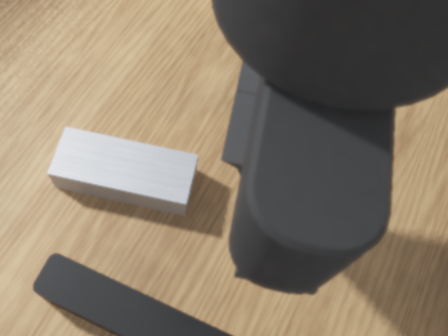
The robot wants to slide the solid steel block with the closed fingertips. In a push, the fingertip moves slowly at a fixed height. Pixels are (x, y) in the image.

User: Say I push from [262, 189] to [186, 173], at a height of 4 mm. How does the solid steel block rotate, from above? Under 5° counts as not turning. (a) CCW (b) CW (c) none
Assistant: c
